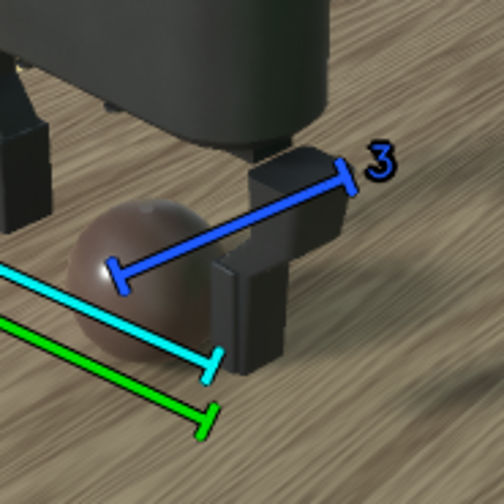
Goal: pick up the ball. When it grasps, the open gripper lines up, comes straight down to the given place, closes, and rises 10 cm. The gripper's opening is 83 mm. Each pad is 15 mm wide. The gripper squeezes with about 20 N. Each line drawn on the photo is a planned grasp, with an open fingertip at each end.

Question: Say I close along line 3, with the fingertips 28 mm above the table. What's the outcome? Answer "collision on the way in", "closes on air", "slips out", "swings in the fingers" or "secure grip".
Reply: collision on the way in
